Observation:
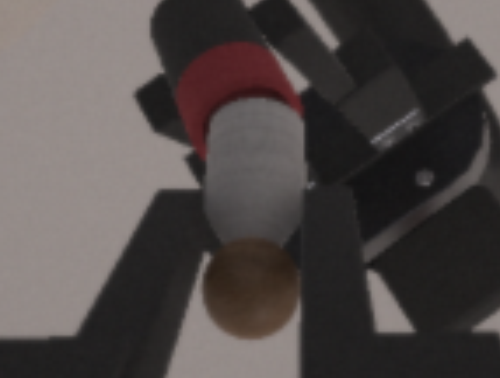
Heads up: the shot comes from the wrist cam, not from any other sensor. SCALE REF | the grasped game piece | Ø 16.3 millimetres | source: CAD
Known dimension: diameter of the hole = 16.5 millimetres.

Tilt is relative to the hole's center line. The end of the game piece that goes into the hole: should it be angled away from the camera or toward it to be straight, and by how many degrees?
Away from the camera, 3°
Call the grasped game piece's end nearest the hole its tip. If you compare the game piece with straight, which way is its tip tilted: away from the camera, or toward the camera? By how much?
Toward the camera, 3 degrees
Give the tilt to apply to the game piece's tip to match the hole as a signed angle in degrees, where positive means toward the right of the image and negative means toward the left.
-21°
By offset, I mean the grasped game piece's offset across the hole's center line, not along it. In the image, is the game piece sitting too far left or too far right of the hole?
Right
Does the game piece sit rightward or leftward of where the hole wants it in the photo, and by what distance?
Rightward, 1.2 mm
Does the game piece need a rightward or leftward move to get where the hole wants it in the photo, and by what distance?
Leftward, 1.2 mm
